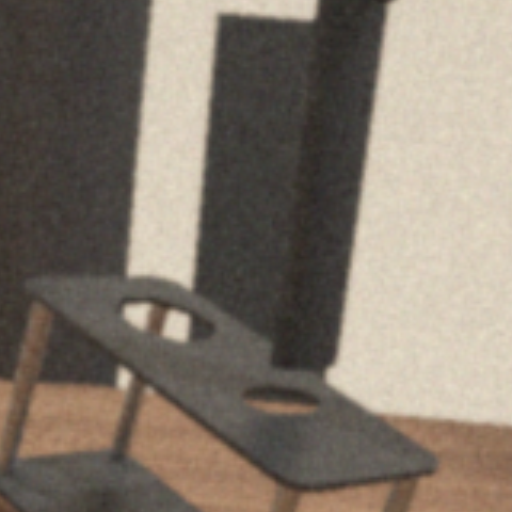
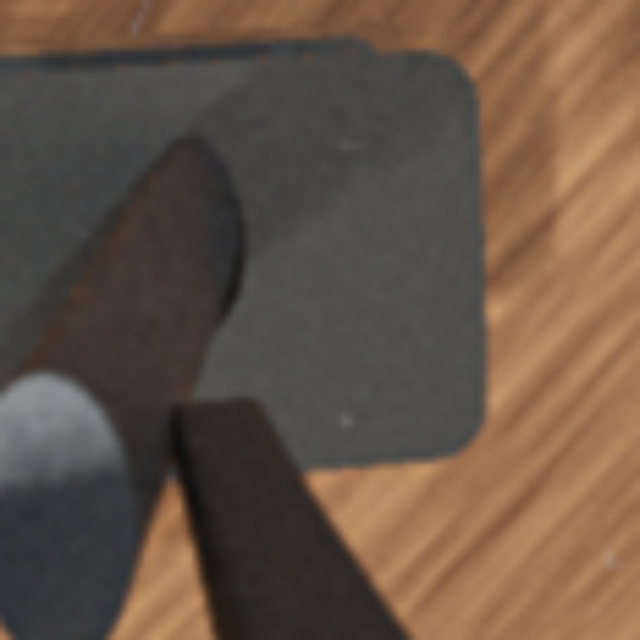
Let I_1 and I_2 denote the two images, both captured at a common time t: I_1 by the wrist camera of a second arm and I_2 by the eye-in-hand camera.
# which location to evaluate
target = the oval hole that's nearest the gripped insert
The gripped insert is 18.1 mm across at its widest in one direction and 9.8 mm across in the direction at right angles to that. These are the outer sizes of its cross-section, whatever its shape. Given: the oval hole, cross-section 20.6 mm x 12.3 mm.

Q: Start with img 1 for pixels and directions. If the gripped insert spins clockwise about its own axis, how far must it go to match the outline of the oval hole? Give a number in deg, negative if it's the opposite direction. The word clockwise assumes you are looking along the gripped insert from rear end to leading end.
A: 0
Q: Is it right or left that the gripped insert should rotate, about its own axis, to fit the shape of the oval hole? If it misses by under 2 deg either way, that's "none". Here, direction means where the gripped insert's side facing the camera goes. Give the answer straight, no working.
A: none
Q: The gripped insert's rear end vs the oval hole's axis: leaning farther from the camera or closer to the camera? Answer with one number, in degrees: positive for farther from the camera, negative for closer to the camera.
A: 5
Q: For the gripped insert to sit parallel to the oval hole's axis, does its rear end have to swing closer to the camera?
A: yes
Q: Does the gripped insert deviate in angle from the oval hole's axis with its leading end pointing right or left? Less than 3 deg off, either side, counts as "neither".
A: right
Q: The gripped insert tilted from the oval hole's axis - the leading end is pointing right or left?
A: right
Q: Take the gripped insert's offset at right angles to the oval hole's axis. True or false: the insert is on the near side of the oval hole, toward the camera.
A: False
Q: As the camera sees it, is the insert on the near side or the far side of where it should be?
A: the far side
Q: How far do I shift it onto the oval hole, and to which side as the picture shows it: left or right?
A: 2.1 mm to the left
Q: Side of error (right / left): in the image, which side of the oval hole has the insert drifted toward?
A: Right
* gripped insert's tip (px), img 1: (303, 363)
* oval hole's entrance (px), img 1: (281, 399)
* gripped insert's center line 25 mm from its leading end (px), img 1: (319, 246)
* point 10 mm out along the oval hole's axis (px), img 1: (295, 356)
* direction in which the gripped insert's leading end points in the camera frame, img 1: [-0.10, 0.94, 0.33]
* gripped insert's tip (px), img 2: (193, 221)
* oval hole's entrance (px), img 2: (190, 245)
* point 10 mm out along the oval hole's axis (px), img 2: (200, 258)
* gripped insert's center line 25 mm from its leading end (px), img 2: (170, 269)
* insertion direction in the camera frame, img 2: [-0.01, -0.01, 1.00]
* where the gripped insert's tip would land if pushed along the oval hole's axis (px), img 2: (185, 212)
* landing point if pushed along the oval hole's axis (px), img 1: (292, 397)
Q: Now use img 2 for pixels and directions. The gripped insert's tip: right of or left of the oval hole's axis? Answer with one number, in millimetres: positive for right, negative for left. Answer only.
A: -0.6
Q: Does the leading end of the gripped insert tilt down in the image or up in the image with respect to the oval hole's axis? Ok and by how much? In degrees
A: 3 deg up
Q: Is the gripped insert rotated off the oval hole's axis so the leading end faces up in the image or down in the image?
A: up
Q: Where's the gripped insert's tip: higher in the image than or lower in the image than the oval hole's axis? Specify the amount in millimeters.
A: 3.7 mm higher
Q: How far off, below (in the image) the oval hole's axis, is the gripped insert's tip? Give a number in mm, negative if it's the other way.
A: -3.7
